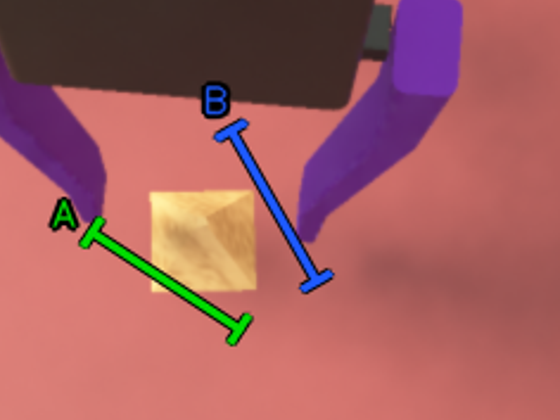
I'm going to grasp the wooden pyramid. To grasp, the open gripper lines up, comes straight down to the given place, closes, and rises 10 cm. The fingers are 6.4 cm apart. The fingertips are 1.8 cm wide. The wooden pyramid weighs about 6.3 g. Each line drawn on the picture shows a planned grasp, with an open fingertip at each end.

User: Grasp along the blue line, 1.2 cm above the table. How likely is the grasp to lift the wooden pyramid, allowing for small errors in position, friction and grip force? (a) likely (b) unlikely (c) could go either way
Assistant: b
